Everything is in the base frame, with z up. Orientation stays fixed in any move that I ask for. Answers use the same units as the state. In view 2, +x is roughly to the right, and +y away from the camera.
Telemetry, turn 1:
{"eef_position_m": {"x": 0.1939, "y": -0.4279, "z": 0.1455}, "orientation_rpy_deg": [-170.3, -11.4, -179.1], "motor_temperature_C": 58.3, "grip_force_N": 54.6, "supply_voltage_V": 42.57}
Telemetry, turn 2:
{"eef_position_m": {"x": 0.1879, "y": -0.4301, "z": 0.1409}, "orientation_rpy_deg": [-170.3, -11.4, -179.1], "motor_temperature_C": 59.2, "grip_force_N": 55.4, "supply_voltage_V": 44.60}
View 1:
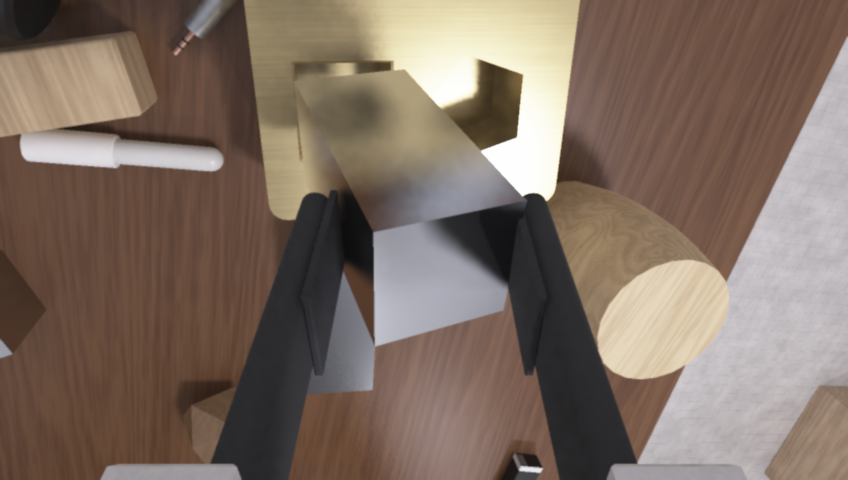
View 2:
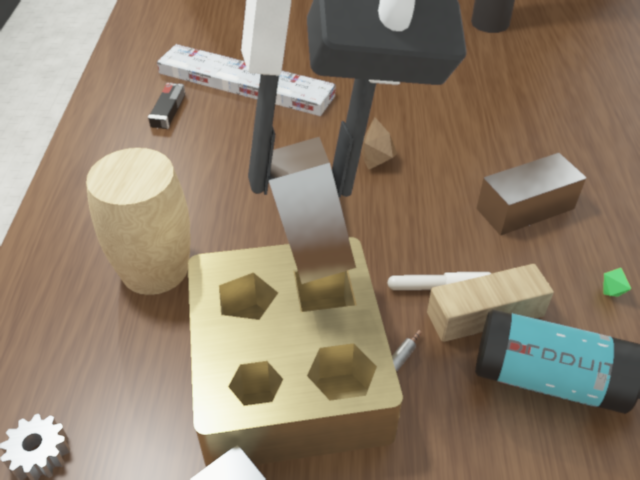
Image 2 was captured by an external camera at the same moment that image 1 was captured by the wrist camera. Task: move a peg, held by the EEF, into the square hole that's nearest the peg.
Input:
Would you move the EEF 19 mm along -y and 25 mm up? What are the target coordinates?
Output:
{"x": 0.1879, "y": -0.4491, "z": 0.1659}
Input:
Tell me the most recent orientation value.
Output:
[-170.3, -11.4, -179.1]
